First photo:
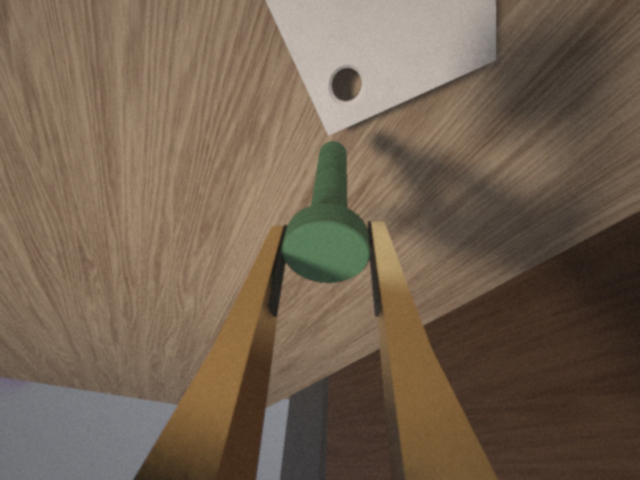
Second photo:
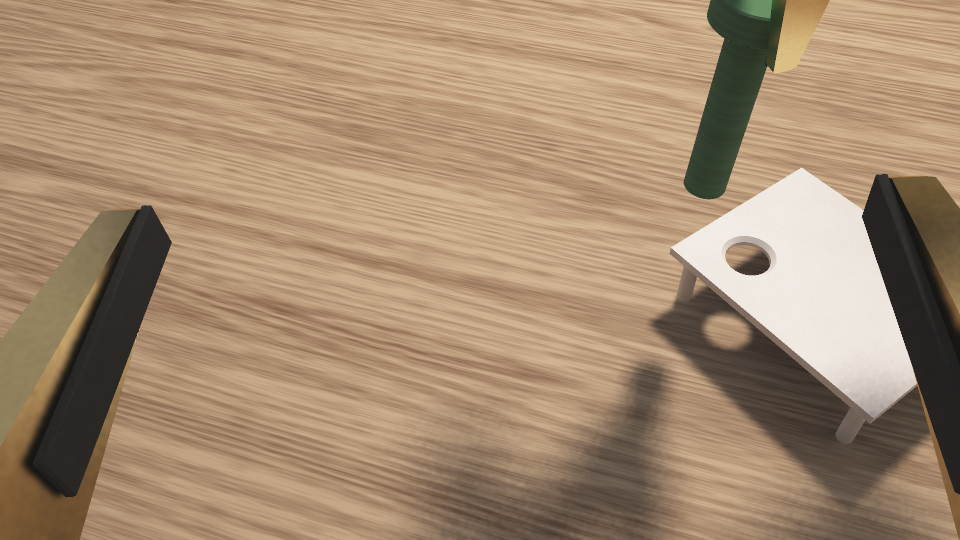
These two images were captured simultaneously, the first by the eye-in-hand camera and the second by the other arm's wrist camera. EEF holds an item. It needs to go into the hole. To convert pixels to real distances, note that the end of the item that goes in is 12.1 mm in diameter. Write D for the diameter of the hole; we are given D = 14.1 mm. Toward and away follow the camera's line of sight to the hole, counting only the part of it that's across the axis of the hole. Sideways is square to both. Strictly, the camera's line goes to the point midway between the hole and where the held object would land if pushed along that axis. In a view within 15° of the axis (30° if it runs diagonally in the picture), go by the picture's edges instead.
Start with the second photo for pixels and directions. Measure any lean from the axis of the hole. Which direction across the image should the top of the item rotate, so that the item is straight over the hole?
Left
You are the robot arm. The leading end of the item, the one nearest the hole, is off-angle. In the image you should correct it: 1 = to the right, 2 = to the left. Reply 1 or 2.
1
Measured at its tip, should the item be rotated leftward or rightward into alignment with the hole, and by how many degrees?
Rightward, 3°
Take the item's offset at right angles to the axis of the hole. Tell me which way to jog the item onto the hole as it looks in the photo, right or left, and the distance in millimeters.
Right, 18.1 millimeters
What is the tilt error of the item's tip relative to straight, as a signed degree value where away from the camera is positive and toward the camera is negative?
-2°
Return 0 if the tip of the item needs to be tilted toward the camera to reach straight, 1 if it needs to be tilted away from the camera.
1
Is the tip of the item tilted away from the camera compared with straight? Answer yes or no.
no
